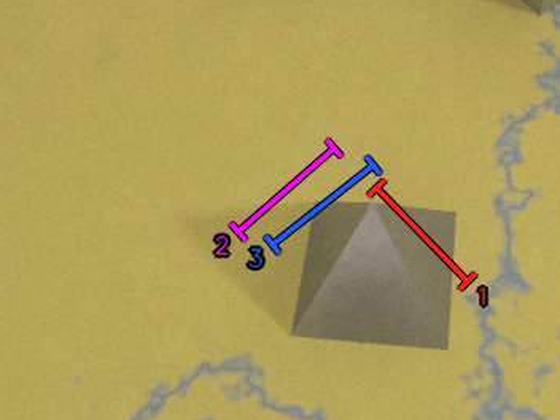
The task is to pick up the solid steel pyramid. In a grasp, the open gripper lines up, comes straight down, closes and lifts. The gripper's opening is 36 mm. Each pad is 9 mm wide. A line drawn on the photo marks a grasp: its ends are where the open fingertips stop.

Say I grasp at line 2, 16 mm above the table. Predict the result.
The fingers miss it, and close on air.
